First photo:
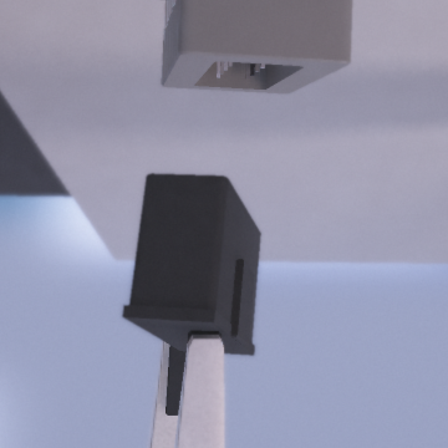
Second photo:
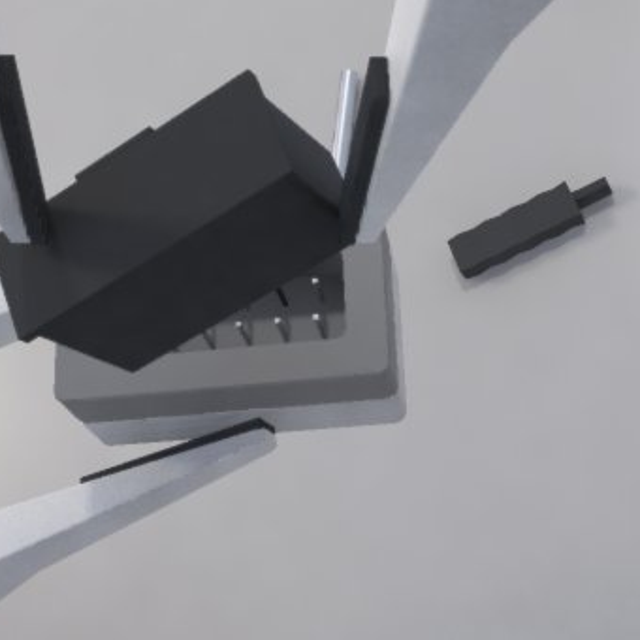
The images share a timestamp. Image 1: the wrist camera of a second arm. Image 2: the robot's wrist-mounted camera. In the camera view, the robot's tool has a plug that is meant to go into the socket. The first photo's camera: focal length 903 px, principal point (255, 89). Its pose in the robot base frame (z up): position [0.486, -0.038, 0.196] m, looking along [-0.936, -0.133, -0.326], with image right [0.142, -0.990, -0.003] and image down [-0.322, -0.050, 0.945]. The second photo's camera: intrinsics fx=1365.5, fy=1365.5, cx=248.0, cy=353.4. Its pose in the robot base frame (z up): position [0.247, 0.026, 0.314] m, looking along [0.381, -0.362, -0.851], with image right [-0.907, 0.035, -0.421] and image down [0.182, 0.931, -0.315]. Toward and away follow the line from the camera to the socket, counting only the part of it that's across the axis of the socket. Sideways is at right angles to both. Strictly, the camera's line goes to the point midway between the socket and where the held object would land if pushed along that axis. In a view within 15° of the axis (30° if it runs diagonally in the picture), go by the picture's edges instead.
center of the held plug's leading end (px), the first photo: (209, 205)
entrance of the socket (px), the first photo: (243, 77)
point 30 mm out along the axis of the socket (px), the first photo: (236, 241)
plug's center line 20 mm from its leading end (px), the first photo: (197, 313)
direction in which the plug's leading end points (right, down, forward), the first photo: [0.08, -0.92, 0.39]
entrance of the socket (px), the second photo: (217, 304)
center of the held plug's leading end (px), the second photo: (227, 263)
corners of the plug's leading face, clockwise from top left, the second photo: (99, 289), (329, 146), (369, 235), (129, 376)
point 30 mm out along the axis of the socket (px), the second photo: (166, 219)
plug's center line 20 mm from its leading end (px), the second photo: (149, 218)
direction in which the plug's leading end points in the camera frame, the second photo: [0.46, 0.22, 0.86]
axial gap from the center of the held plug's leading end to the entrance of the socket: 23.9 mm
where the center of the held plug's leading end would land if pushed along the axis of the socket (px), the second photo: (261, 327)
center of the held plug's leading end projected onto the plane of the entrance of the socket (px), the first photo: (214, 79)
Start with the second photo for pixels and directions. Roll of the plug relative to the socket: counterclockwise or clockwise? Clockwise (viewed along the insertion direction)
counterclockwise
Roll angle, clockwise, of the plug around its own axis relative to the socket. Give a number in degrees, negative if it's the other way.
-19
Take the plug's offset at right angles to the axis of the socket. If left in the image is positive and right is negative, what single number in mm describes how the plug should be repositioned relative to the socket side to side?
+4.1 mm
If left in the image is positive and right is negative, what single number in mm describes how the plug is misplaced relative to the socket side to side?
-4.1 mm
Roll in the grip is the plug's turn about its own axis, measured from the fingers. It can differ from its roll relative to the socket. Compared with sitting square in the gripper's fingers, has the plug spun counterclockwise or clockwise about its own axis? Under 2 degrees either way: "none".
counterclockwise
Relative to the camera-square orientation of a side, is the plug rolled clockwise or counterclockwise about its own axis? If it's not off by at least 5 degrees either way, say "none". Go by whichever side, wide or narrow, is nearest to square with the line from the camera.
clockwise
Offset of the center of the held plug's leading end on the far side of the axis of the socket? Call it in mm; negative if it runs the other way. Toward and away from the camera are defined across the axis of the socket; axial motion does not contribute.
-7.2
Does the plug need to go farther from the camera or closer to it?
Farther from the camera, by 7.2 mm.
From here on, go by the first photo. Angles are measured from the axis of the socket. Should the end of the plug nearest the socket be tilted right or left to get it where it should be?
left
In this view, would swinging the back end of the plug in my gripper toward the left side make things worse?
Yes
